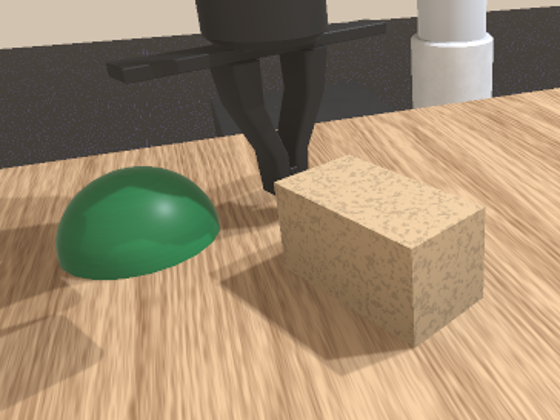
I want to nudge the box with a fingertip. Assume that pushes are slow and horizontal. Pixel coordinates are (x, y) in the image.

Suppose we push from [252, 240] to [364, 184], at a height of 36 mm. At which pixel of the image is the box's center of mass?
[377, 239]

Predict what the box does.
It slides, and turns clockwise by about 45° (seen from above).
